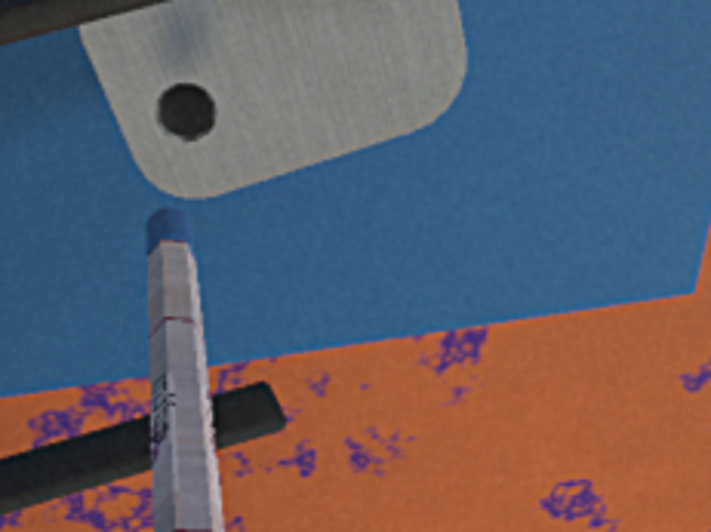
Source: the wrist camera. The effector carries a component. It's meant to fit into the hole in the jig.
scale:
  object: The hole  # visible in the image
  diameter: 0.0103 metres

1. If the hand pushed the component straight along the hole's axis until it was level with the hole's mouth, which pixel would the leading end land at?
(176, 124)
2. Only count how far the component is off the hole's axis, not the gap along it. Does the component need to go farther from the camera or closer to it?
Closer to the camera, by 2 mm.
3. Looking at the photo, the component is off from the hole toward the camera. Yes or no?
No
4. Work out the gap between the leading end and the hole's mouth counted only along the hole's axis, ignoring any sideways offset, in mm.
37 mm
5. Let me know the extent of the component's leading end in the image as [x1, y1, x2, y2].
[152, 210, 185, 240]
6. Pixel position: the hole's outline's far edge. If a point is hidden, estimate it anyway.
(184, 139)
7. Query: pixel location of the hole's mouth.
(185, 113)
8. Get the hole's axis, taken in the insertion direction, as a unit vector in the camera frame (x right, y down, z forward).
[0.01, -0.68, 0.74]
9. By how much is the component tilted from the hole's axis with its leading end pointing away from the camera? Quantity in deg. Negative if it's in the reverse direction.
4
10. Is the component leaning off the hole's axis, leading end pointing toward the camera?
No
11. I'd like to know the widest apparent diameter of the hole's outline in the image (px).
55 px
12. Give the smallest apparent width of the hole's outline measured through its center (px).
53 px
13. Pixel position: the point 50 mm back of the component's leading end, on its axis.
(181, 414)
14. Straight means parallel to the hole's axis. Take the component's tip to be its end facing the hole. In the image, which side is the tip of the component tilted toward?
Left
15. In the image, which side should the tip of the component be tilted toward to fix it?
Right
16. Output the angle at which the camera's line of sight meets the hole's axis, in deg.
24°
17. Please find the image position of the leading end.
(169, 225)
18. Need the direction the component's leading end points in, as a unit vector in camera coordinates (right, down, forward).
[-0.06, -0.62, 0.78]
